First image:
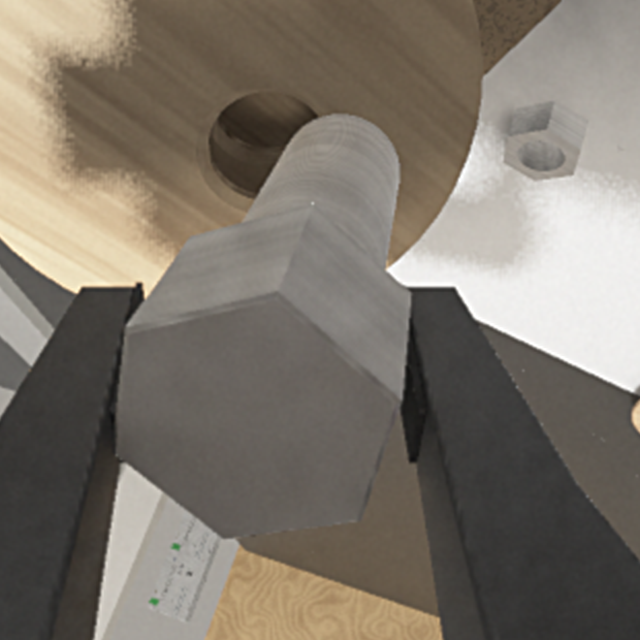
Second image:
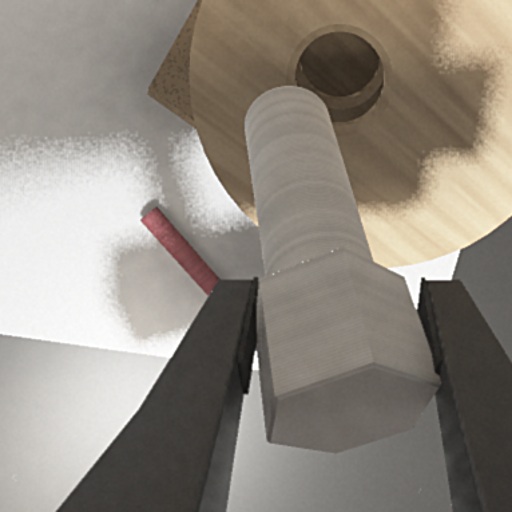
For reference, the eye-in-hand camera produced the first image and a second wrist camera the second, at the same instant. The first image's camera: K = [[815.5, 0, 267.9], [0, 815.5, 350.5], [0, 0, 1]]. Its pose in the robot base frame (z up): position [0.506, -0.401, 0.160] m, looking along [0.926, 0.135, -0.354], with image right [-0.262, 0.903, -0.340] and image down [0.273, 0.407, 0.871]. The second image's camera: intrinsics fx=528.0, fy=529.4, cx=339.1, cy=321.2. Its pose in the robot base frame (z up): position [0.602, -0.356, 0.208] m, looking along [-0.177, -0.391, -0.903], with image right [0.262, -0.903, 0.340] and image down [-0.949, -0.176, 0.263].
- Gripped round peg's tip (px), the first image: [340, 174]
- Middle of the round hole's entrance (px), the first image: [268, 154]
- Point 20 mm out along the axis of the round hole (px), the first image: [268, 214]
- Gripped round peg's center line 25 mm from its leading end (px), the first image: [319, 229]
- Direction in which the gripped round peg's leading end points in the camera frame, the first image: [0.19, -0.49, 0.85]
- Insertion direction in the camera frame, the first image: [0.00, -0.67, 0.74]
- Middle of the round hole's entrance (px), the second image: [339, 84]
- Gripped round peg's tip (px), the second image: [287, 126]
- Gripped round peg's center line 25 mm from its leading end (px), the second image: [304, 199]
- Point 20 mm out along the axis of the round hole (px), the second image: [339, 115]
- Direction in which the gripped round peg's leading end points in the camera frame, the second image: [-0.19, -0.80, 0.58]
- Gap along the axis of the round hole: 15.0 mm
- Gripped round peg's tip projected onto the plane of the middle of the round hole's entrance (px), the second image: [292, 102]
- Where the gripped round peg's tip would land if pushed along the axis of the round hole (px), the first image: [334, 131]
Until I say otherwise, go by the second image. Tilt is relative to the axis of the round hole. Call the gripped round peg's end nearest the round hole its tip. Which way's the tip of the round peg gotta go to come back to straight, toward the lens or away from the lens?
Away
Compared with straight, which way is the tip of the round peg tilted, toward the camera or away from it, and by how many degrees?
Toward the camera, 10°
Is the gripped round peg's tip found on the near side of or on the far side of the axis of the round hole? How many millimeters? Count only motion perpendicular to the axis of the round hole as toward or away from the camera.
6.0 mm to the far side
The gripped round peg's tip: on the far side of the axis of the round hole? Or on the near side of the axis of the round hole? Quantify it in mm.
6.0 mm to the far side
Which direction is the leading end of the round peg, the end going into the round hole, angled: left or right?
left
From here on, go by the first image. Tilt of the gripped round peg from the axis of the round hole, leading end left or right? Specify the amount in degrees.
10° right
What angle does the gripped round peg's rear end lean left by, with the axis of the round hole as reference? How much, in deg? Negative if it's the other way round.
10
